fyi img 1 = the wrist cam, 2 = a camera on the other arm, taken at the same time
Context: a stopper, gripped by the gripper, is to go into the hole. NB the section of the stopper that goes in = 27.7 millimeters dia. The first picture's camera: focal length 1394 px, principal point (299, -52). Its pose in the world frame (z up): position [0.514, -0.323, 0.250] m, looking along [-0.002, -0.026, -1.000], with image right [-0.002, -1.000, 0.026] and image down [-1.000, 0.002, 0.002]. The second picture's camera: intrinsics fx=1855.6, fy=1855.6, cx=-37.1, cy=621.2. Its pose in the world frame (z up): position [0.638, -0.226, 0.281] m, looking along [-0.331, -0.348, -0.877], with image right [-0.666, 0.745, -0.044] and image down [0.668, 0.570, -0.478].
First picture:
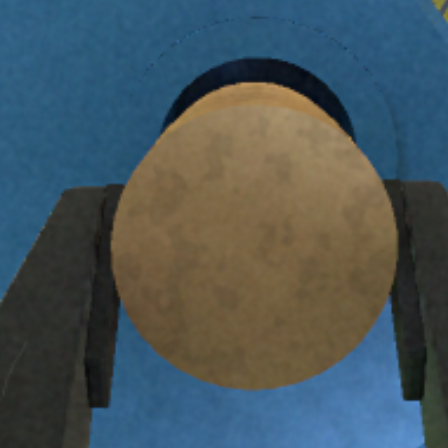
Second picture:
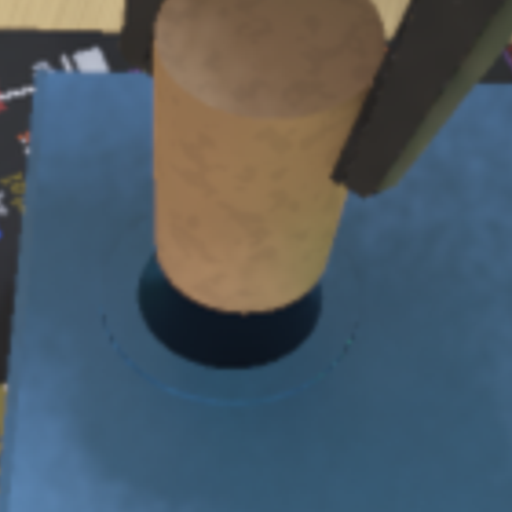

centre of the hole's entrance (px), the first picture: (257, 157)
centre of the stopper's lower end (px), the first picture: (254, 177)
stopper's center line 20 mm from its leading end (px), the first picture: (254, 208)
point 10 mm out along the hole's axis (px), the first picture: (257, 169)
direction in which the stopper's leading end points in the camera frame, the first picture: [-0.04, -0.01, 1.00]
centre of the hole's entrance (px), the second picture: (229, 295)
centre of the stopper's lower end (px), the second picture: (242, 244)
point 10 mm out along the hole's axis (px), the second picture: (235, 252)
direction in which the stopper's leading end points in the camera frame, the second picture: [0.04, 0.49, 0.87]
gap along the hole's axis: 11.2 mm
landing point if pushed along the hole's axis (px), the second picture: (235, 292)
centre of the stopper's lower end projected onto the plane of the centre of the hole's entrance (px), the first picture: (254, 164)

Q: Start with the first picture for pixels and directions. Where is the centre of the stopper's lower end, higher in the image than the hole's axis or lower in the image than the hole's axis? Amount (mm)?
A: 0.9 mm lower

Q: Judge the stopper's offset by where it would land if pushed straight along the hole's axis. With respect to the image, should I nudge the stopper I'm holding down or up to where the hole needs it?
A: up

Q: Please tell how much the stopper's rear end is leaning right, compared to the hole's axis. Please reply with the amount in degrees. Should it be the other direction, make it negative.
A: 0
